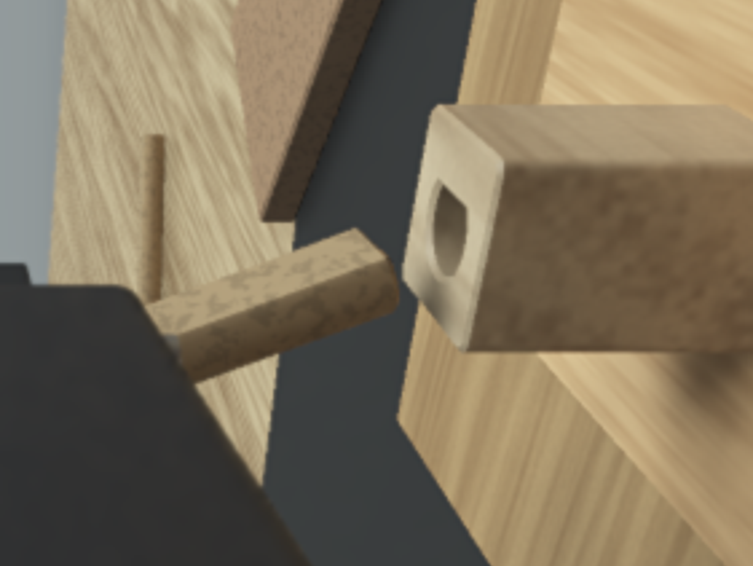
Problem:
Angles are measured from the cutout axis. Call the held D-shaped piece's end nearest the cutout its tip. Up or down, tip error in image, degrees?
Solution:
Up 21°

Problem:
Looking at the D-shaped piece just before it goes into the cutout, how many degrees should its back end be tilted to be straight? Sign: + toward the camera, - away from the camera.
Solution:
+2°

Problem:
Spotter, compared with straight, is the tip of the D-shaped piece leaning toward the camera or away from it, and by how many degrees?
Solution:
Toward the camera, 2°

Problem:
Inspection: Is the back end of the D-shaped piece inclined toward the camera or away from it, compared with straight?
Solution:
The back end is inclined 2° away from the camera.

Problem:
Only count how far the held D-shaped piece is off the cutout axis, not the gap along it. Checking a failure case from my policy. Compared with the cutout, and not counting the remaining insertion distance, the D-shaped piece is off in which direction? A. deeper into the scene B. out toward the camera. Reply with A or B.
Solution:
A

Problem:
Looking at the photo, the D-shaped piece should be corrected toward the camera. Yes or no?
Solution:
Yes

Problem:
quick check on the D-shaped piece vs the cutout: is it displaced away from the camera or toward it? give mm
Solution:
away from the camera, 1.1 mm

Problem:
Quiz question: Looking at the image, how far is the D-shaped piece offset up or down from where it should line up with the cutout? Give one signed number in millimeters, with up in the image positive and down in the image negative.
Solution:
-3.2 mm

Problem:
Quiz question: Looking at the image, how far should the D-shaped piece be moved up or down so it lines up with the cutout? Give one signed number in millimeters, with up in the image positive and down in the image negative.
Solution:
+3.2 mm

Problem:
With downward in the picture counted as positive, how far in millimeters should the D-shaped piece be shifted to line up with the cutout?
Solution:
-3.2 mm
